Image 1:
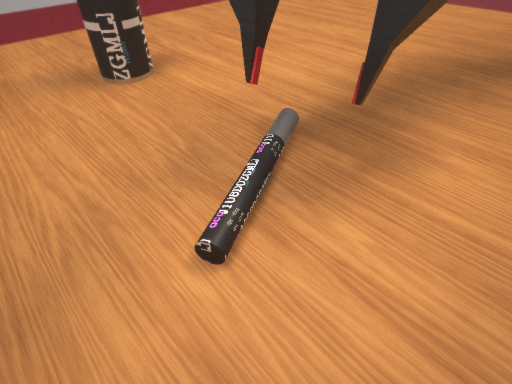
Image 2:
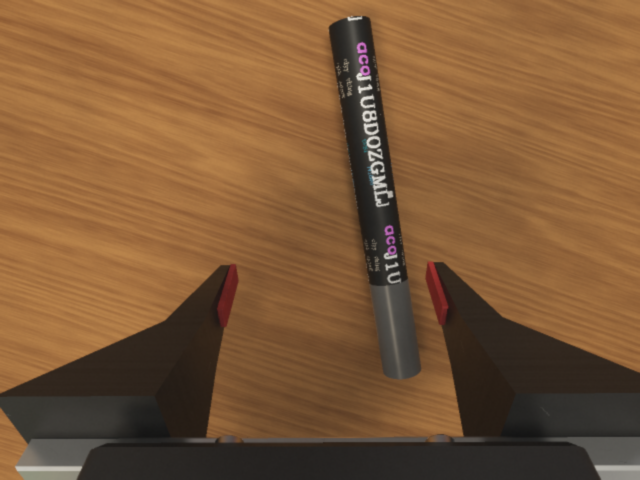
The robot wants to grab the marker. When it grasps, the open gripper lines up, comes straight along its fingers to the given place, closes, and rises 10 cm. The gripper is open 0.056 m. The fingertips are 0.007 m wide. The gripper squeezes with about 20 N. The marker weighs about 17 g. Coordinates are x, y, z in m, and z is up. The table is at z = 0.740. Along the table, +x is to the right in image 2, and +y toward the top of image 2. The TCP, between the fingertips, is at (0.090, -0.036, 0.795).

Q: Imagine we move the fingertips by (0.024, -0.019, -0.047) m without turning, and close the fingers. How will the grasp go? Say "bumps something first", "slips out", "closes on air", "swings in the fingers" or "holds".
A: holds

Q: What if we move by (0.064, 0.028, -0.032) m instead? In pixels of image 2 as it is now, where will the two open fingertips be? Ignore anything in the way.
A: (430, 176) and (588, 173)

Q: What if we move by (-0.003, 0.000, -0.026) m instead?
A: (244, 255) and (401, 252)
